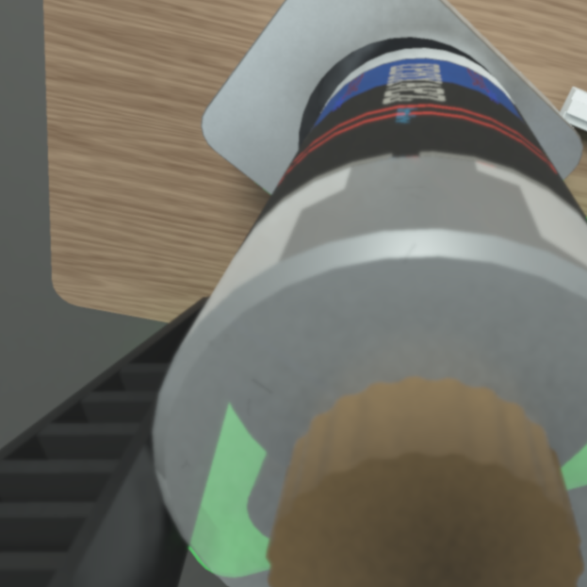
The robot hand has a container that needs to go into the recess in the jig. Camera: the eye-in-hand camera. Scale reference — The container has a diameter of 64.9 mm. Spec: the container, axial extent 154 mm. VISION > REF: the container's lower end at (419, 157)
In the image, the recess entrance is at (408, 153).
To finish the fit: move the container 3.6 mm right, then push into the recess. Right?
No. That move goes the wrong way. Shift the container 3.6 mm left. Then guide it straight in.
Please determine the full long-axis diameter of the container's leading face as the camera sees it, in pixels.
196
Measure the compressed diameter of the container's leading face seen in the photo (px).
192
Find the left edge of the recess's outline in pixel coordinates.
(298, 151)
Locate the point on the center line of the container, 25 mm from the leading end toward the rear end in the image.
(420, 182)
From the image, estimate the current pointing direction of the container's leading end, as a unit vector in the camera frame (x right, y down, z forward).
[0.01, -0.45, 0.89]
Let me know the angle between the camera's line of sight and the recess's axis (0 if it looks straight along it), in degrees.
16
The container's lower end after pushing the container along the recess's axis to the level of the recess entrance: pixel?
(419, 155)
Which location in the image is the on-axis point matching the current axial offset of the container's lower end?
(408, 156)
